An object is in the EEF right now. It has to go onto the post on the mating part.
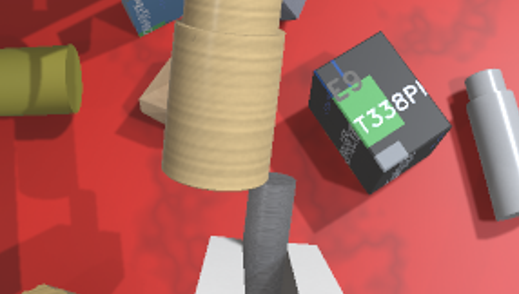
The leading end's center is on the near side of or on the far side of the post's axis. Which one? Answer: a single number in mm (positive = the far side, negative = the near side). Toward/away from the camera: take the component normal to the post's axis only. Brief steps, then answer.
Leading end at (214, 172), post at (273, 178)
Gap along the axis ≈ 0.5 mm
Pushed straight on, it lands at (214, 175)
Its miss has a component of 3.6 px to the near side
Scale that way ≈ 1.75 px/mm
Offset = 3.6 / 1.75 = 2.1 mm
Final answer: -2.1

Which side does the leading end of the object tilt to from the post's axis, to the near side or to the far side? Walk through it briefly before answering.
Leading end at (214, 172)
20 mm back along its center line: (227, 54)
If it were straight, that would be at (227, 53)
The difference has a component of 0.7 px to the near side
At about 0.85 px/mm, that's 0.7 / 0.85 = 0.8 mm
Its tail end leans asin(0.8 / 20) = 2° that way, so its leading end points to the far side
Final answer: far side
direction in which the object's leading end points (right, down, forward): [-0.11, 0.99, 0.05]
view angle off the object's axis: 71°
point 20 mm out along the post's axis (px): (287, 61)
